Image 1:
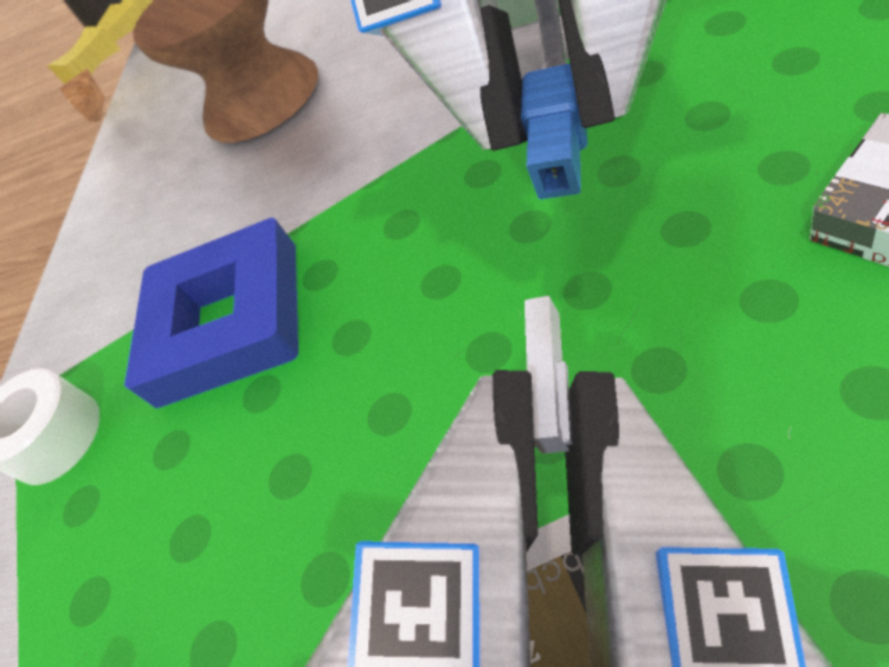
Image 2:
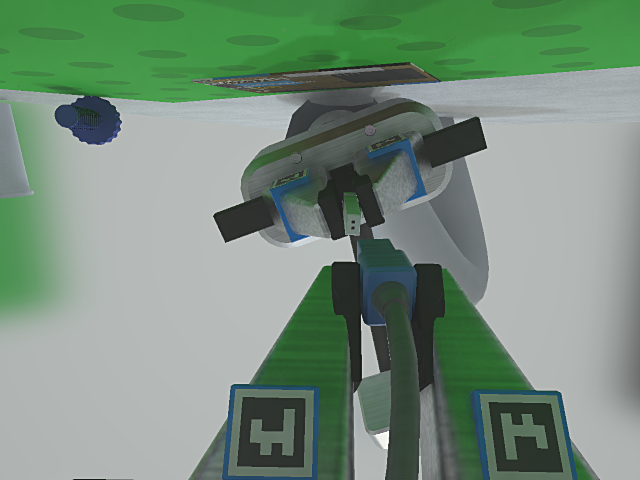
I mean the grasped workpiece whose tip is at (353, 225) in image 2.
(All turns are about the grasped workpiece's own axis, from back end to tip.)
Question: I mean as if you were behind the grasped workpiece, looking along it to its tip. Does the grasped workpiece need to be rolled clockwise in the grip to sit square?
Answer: yes

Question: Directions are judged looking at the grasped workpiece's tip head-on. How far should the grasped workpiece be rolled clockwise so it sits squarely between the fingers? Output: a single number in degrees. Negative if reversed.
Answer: -23
